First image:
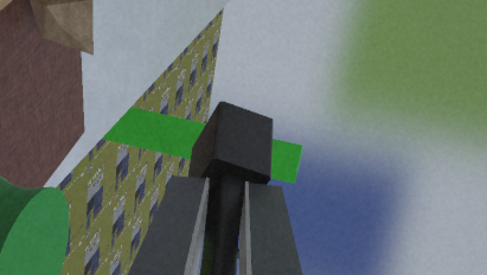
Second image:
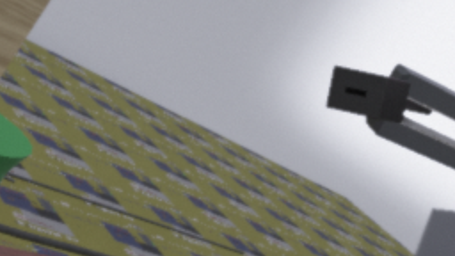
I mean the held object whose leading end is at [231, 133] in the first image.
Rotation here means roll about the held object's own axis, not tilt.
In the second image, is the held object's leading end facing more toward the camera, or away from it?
Toward

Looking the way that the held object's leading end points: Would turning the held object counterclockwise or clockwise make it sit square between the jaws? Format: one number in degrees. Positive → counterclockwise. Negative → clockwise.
20

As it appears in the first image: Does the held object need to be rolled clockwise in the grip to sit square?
No

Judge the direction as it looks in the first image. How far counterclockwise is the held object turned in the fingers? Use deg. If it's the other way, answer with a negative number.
-20

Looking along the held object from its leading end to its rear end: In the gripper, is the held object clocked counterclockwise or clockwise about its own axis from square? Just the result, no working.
Counterclockwise
